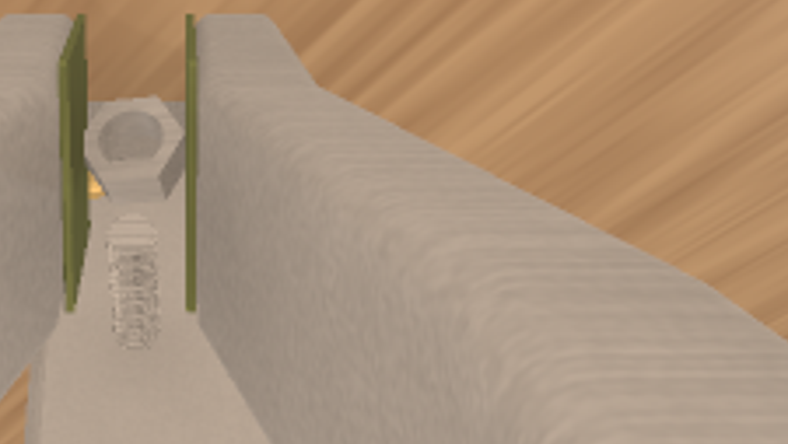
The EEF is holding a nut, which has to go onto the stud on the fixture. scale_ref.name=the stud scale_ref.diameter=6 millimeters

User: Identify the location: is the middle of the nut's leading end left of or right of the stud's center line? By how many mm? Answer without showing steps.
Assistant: Right, 1.3 mm
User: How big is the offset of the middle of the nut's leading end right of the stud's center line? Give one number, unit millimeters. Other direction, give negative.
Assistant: 1.3
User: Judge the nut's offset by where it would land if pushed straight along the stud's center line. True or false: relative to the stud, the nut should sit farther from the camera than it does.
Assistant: True
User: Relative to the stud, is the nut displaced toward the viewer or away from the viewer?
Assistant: Toward the viewer
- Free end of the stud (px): [131, 233]
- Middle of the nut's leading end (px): [140, 164]
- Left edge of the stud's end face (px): [106, 234]
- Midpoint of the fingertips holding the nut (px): [136, 124]
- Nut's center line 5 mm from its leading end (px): [130, 138]
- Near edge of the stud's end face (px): [132, 253]
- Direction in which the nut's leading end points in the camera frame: [0.16, 0.53, 0.83]
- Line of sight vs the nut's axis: 33.0°
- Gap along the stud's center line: 15.4 mm
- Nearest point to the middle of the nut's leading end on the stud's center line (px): [126, 143]
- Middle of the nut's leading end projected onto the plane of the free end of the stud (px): [144, 253]
